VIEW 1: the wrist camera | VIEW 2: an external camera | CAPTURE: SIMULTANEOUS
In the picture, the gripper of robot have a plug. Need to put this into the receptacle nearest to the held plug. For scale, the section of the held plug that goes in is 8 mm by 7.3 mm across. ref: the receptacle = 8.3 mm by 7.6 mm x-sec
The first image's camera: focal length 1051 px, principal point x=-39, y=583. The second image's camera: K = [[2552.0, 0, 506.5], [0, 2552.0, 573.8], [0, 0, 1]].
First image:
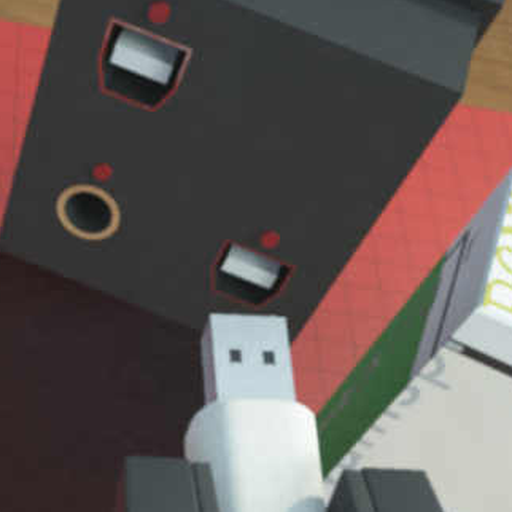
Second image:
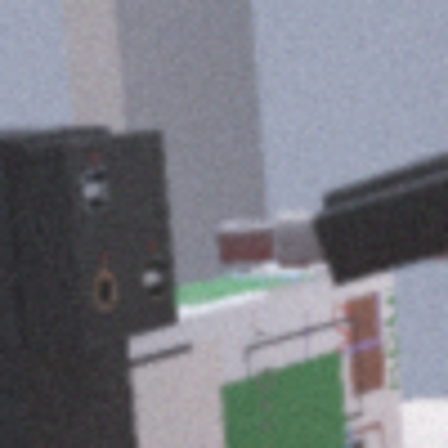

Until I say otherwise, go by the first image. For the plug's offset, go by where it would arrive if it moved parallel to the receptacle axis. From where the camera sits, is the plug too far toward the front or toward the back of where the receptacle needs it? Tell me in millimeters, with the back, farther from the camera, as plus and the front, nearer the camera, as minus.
-7.0 mm
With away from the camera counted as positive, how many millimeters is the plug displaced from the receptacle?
-7.0 mm
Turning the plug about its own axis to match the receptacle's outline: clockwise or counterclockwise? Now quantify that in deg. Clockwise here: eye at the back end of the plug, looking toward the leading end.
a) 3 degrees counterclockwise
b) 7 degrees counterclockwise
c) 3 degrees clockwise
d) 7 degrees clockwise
d
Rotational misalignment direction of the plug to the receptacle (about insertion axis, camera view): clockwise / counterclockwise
counterclockwise
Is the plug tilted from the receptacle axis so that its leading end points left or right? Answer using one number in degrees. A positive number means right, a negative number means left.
-18
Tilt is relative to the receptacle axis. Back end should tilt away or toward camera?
toward
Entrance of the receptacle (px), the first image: x=247, y=277
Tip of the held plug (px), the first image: x=238, y=336
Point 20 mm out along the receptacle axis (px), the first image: x=209, y=396
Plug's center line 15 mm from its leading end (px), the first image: x=249, y=451
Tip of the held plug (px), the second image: x=221, y=243
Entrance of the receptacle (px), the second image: x=154, y=278
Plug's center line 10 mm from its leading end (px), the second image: x=268, y=241
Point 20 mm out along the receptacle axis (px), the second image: x=237, y=276
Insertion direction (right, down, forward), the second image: [-0.93, -0.03, 0.36]
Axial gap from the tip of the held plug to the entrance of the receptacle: 16.8 mm
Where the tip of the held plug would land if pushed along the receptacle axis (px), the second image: x=151, y=245
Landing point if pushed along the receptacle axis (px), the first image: x=270, y=234
